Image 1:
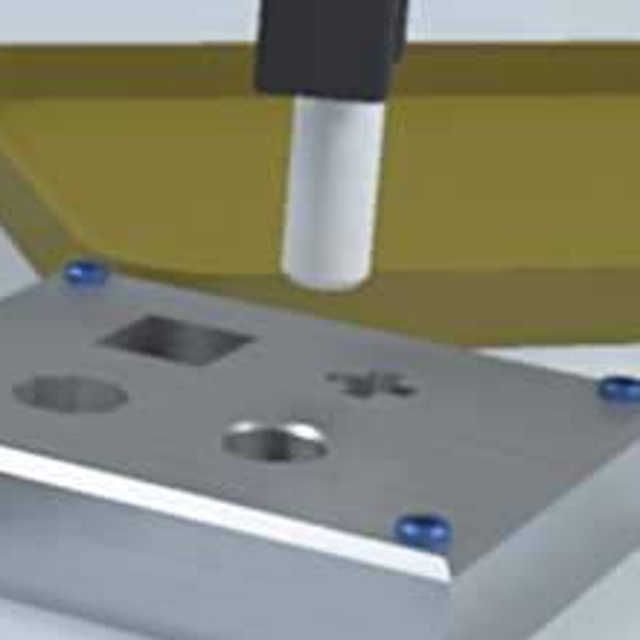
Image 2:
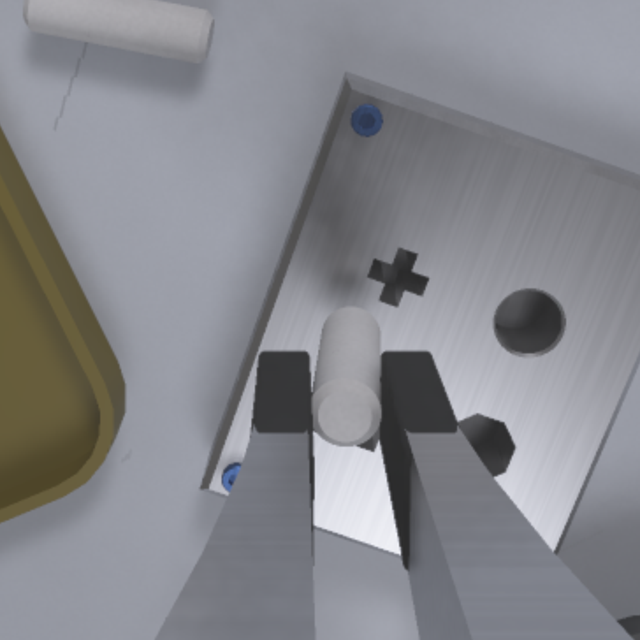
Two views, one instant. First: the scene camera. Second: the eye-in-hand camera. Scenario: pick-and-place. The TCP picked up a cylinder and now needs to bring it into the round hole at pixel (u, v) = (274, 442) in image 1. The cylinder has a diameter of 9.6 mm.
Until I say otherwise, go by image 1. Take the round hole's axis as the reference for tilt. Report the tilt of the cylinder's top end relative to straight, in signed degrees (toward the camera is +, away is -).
-3°
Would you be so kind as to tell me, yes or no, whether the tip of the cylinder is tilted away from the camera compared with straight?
No
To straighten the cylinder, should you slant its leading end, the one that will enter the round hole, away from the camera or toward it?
away
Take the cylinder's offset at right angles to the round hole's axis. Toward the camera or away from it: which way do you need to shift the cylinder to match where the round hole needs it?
Toward
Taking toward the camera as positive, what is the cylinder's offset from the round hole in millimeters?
-30.5 mm
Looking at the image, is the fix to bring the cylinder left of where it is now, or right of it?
The fix is to bring it left.
